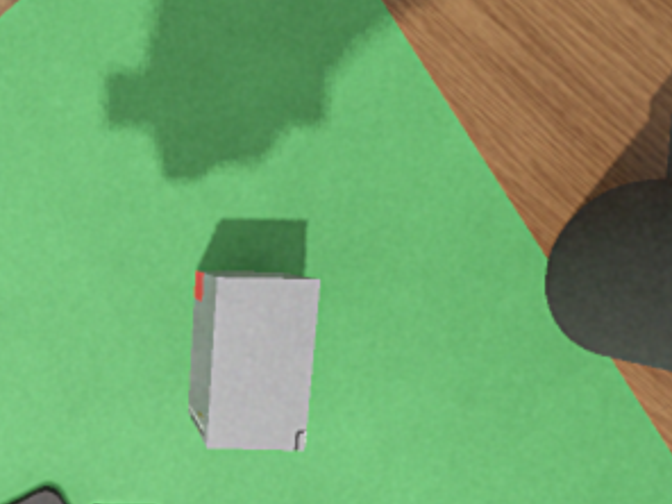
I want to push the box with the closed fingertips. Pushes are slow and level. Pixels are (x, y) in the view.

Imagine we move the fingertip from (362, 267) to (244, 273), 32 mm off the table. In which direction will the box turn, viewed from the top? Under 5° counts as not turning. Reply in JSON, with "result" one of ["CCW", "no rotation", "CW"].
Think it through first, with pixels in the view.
In the view, it goes mostly left.
The center of mass is at (245, 353).
The push's line passes above the center of mass.
Pushing left, above the center of mass, turns it counterclockwise.
Answer: {"result": "CCW"}
